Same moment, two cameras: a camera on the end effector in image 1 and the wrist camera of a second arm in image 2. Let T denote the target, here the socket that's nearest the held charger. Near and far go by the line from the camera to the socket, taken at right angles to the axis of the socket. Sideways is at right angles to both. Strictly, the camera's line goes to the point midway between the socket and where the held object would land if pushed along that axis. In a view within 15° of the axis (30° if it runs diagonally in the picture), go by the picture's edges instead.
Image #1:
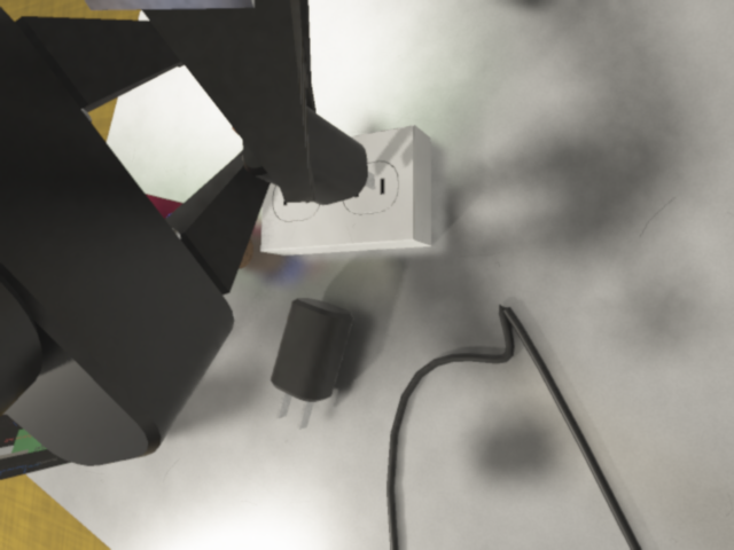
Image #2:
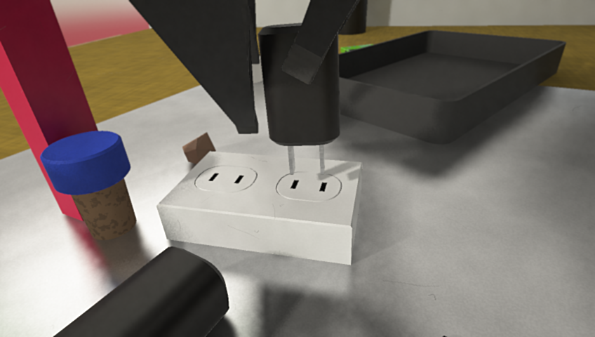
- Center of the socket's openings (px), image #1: [369, 187]
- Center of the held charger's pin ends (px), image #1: [360, 186]
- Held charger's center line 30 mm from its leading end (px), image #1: [319, 162]
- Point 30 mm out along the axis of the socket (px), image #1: [332, 170]
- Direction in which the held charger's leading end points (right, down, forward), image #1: [0.50, 0.16, 0.85]
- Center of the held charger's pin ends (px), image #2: [307, 171]
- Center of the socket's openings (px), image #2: [308, 185]
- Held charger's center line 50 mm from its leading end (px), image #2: [299, 47]
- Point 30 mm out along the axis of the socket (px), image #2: [306, 121]
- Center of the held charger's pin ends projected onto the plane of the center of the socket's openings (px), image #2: [308, 186]
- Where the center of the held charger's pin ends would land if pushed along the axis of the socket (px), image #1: [369, 190]

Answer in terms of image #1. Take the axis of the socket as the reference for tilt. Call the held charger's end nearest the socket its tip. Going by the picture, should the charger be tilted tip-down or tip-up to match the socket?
tip-up

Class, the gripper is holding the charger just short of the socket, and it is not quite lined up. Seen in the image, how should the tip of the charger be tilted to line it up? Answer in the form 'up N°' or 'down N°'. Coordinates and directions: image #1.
up 3°

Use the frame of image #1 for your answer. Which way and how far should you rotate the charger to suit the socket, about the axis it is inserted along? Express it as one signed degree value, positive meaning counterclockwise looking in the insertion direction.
-7°

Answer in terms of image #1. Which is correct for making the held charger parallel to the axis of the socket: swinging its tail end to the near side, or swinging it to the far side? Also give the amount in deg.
Near side, 4°

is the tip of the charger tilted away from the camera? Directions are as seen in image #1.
no
